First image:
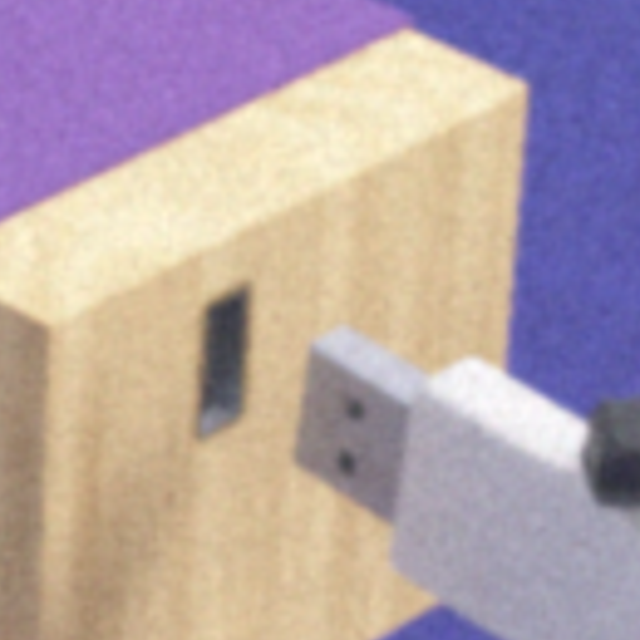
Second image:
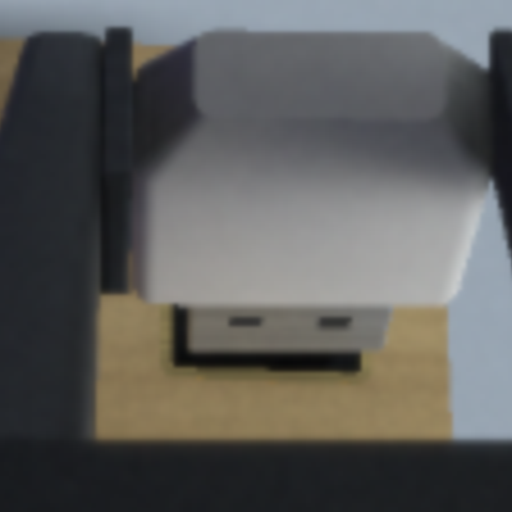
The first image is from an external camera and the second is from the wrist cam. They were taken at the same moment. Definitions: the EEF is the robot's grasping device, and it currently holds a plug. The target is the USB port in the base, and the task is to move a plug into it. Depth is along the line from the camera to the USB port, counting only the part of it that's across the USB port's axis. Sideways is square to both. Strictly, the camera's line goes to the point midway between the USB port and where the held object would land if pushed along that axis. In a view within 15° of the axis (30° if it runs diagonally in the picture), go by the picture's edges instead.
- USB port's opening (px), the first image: (223, 361)
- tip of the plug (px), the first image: (316, 393)
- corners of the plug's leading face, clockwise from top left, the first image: (306, 342), (344, 322), (326, 443), (289, 464)
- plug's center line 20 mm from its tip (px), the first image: (504, 509)
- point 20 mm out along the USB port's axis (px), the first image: (408, 458)
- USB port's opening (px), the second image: (266, 335)
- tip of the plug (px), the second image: (284, 318)
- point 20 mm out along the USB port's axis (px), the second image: (310, 221)
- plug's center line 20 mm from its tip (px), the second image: (302, 198)
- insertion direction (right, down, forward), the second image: [-0.12, 0.45, 0.88]
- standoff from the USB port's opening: 8.5 mm
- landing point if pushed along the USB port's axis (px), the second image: (267, 363)
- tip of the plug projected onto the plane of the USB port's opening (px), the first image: (239, 353)
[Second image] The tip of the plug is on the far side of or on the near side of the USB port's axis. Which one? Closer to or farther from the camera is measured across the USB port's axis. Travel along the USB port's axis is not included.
near side
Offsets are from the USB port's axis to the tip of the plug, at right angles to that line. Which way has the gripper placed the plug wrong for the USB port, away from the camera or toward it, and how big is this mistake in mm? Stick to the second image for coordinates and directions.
Toward the camera, 1.8 mm.
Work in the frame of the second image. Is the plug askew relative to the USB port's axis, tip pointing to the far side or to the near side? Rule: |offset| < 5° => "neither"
neither
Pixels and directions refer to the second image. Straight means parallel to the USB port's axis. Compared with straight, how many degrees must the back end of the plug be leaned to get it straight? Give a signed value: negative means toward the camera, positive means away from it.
+2°
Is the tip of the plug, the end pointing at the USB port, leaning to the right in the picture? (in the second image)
Yes
